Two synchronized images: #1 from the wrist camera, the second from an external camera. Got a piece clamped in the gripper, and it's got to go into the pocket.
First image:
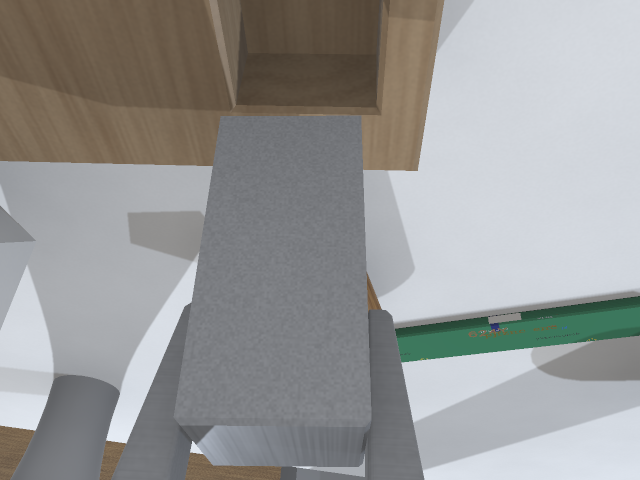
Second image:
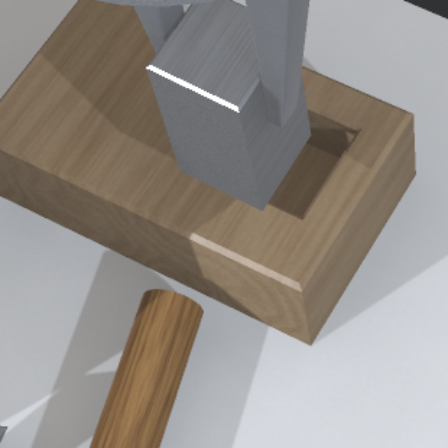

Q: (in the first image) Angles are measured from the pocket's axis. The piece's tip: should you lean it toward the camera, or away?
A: away

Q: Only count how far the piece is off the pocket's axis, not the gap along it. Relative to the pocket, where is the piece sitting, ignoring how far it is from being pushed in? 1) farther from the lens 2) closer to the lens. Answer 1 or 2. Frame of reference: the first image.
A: 1

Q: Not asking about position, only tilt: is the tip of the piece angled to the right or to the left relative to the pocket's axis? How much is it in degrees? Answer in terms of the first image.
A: left, 3°

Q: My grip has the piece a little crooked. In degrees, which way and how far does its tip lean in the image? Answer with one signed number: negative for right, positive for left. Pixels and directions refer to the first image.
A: 3°

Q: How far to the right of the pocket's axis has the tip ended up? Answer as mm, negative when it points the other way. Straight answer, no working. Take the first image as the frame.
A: +1

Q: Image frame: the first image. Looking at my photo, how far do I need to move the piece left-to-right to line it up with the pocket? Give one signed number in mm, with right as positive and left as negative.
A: -1 mm
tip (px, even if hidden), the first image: (294, 159)
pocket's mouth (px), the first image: (301, 47)
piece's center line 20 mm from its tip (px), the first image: (288, 277)
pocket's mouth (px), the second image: (280, 149)
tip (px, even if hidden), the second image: (246, 153)
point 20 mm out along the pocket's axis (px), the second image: (271, 95)
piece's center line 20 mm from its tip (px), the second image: (234, 105)
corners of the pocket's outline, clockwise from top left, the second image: (261, 86), (357, 128), (301, 215), (203, 170)
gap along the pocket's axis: 13 mm
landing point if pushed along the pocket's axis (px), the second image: (252, 187)
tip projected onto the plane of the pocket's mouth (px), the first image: (301, 104)

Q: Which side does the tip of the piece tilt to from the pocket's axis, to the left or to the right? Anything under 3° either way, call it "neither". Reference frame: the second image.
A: neither
